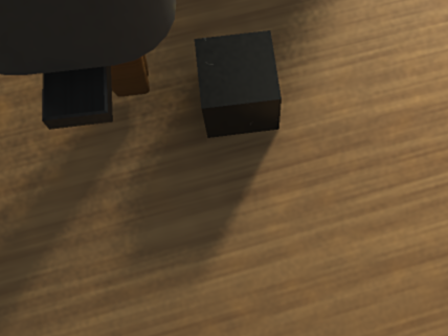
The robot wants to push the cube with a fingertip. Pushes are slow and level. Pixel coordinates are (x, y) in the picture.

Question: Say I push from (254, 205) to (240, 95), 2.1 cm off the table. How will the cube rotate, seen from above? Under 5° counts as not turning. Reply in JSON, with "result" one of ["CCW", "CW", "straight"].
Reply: {"result": "straight"}
